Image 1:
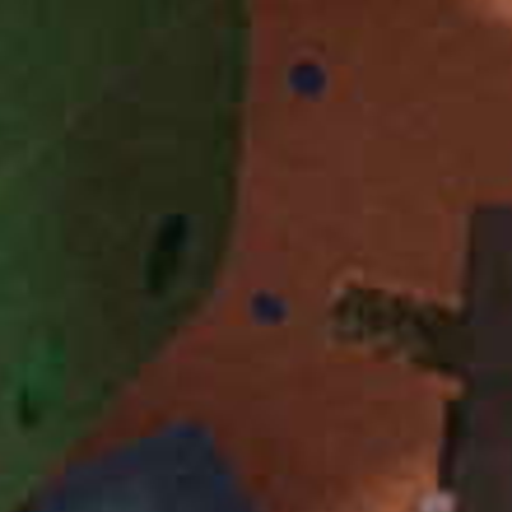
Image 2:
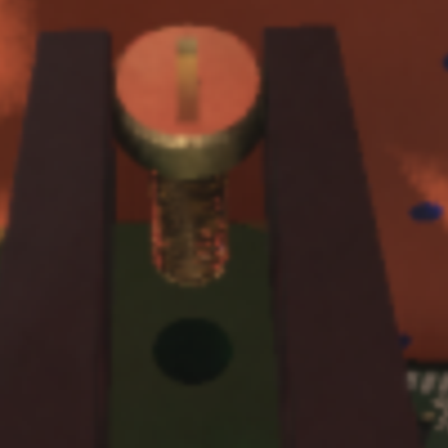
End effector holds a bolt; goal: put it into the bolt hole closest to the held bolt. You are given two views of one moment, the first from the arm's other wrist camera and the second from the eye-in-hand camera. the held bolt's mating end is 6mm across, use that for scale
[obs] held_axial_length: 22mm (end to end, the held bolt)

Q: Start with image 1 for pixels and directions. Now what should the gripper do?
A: It's lined up and straight, so guide it straight in.

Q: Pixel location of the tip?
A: (339, 306)

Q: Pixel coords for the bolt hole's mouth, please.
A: (166, 254)

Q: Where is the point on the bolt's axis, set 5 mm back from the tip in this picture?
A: (403, 325)

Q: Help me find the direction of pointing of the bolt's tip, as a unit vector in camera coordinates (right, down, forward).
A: [-0.94, -0.27, 0.22]

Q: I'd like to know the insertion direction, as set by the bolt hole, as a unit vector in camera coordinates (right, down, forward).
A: [-0.94, -0.27, 0.21]

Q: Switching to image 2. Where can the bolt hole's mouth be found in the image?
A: (192, 350)

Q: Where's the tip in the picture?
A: (191, 256)

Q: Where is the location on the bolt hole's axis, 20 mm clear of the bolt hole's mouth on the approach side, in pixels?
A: (190, 209)

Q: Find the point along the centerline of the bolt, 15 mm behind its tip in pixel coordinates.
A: (188, 141)

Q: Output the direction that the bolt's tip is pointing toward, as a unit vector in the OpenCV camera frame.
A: [0.02, 0.64, 0.77]

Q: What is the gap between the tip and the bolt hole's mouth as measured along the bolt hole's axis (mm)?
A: 13.9 mm

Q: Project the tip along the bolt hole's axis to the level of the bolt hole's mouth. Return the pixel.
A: (192, 352)

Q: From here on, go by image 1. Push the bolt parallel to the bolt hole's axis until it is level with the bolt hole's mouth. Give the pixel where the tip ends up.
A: (165, 255)
